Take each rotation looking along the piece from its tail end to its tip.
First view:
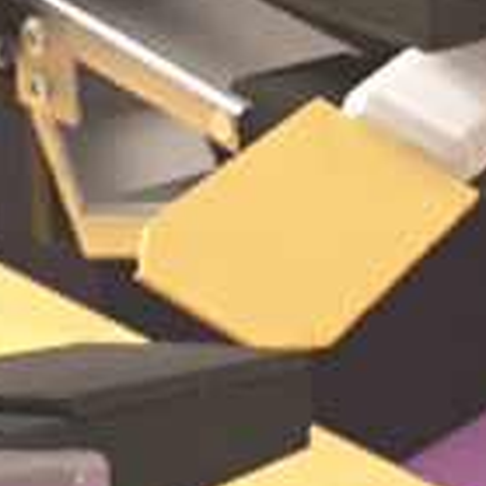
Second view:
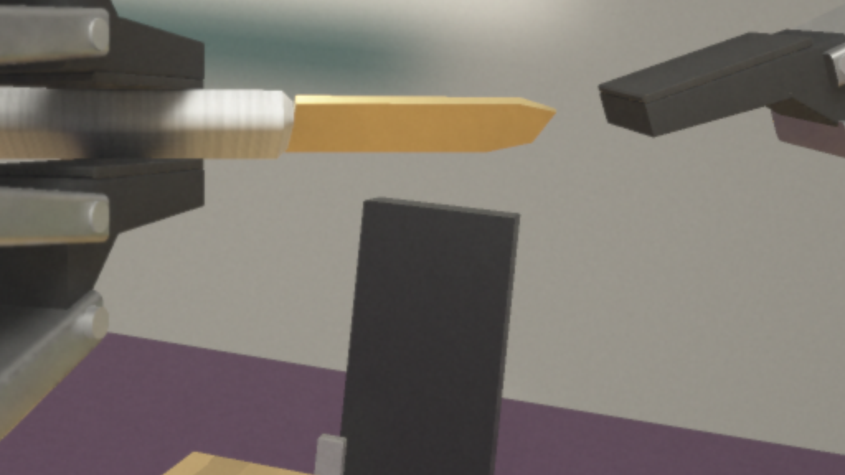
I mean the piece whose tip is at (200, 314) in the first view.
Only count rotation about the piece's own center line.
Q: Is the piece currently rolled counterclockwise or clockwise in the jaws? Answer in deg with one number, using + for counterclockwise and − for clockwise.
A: 24

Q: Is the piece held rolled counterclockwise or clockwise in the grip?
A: Counterclockwise
